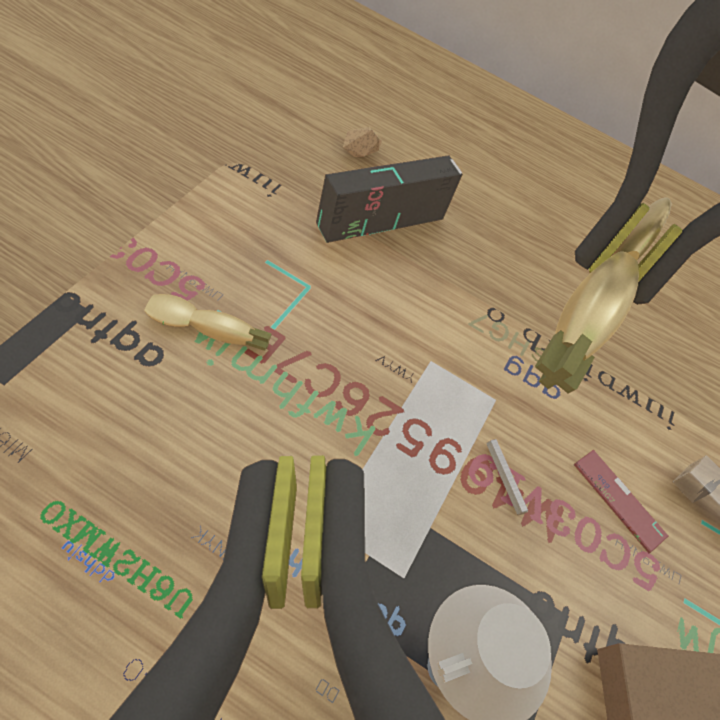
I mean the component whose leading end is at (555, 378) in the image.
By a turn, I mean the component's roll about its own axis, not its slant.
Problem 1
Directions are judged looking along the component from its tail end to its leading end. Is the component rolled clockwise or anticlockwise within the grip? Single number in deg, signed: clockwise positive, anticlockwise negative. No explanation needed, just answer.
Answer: -7

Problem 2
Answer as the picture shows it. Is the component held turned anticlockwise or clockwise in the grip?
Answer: clockwise

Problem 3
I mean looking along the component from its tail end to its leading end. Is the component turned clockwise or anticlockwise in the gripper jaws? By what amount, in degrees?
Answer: anticlockwise, 7 degrees
